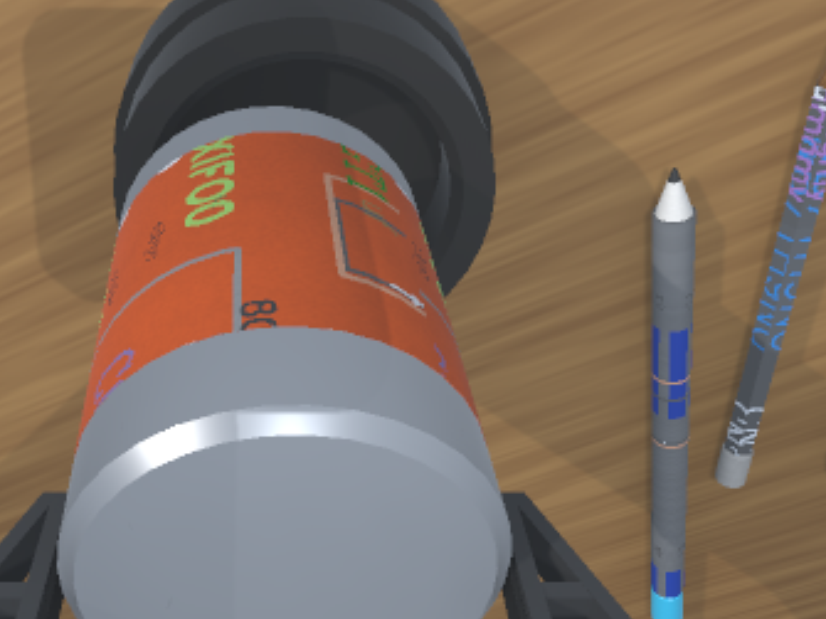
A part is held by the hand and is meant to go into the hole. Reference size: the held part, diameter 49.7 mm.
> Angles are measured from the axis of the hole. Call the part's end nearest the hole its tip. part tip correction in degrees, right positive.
2

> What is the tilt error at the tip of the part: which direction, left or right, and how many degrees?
Left, 2°

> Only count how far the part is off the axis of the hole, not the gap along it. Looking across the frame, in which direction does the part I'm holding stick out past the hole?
To the left.
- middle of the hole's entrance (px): [304, 205]
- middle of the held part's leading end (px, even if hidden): [269, 239]
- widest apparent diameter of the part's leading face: 272 px
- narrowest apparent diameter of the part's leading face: 231 px
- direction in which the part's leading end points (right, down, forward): [-0.04, -0.60, 0.80]

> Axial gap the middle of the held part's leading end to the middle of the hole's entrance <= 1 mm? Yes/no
no
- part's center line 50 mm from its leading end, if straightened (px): [265, 451]
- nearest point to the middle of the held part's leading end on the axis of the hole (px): [304, 227]
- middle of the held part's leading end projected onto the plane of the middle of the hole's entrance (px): [270, 217]
